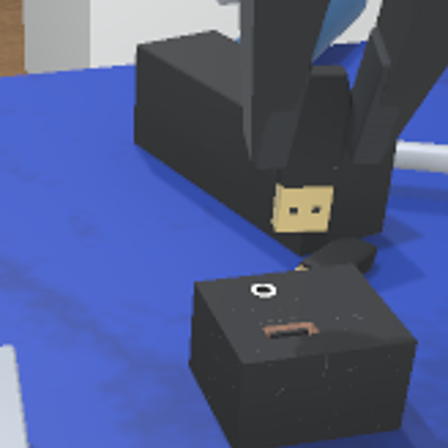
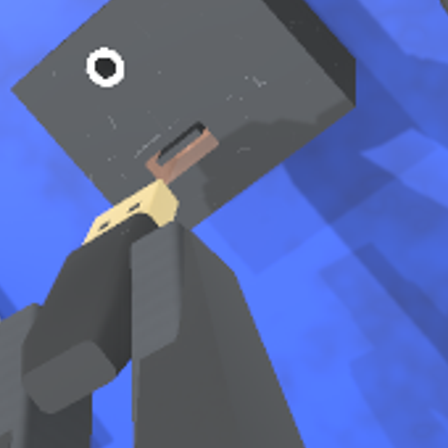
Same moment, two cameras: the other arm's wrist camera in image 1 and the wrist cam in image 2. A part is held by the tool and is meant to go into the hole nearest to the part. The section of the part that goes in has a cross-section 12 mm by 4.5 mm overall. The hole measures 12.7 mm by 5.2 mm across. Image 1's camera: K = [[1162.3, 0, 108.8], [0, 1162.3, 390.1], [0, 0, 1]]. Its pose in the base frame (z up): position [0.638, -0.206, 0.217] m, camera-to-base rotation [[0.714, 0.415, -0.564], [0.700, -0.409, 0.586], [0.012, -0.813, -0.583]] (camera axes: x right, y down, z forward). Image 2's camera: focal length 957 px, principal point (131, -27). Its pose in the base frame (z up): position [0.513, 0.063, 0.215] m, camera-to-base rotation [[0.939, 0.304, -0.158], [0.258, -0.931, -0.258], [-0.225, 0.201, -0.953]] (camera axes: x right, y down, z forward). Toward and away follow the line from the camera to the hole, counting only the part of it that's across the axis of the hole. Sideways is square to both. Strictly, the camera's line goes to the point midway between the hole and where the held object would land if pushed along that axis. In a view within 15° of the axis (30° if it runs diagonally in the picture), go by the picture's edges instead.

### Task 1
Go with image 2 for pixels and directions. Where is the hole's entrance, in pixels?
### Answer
(181, 153)
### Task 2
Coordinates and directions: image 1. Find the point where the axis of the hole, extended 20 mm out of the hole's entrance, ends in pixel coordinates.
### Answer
(300, 257)
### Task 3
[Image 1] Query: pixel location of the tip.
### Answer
(299, 227)
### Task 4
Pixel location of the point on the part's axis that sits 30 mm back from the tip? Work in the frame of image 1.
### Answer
(316, 104)
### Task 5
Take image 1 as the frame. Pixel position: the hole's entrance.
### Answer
(291, 330)
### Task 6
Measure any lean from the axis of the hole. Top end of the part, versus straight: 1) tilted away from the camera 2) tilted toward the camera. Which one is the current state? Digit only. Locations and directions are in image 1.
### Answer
2
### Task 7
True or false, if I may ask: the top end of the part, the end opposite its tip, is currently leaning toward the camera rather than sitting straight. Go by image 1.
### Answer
True
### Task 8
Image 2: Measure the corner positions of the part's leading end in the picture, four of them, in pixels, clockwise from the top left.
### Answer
(94, 218), (160, 177), (179, 202), (113, 242)
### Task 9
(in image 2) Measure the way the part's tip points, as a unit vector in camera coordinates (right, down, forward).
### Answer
[0.20, -0.23, 0.95]
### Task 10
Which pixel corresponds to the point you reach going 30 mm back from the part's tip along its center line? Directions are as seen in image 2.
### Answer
(86, 334)
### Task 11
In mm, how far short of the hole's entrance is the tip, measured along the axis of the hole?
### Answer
26 mm
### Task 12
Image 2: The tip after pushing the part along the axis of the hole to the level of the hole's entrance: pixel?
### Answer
(171, 141)
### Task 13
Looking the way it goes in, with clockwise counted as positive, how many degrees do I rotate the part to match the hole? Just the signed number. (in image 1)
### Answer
-6
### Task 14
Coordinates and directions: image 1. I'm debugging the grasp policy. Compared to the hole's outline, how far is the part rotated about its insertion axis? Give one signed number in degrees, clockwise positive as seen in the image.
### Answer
6°
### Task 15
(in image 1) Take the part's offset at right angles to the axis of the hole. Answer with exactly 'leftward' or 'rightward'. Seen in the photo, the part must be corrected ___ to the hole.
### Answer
rightward
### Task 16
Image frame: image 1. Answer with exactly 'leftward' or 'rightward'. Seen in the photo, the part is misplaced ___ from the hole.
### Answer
leftward
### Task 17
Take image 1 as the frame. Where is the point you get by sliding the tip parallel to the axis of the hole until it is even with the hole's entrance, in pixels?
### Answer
(287, 324)
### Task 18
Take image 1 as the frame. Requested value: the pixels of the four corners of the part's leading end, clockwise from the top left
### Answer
(271, 223), (321, 221), (327, 231), (276, 233)
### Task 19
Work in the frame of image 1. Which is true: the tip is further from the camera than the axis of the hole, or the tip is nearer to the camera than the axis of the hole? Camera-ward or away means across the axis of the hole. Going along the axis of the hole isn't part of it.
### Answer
Further
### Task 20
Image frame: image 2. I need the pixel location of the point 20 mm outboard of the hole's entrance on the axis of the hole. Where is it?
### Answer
(157, 205)
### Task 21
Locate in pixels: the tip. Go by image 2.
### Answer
(136, 210)
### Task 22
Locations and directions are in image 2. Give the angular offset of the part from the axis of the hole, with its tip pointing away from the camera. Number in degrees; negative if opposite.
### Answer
-1
